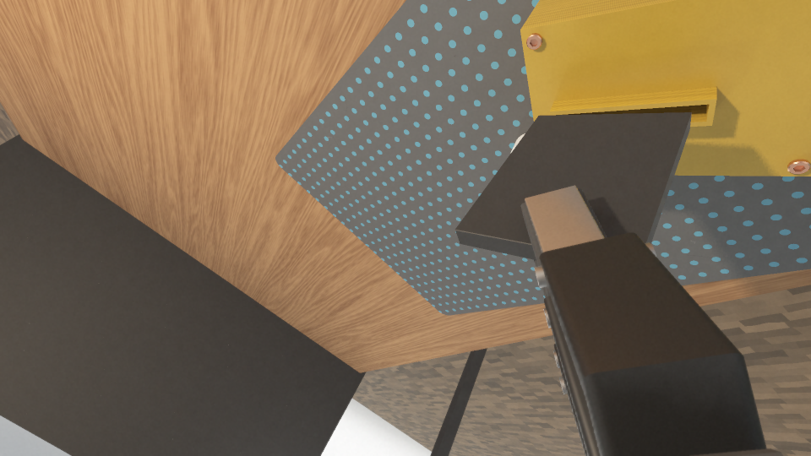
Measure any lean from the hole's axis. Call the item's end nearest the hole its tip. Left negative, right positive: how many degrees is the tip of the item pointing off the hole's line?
8°
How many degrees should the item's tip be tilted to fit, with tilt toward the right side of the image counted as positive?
-8°
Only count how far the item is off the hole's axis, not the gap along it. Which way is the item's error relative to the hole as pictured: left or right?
Left
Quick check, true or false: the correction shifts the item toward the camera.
False
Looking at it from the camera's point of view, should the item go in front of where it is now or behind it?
behind
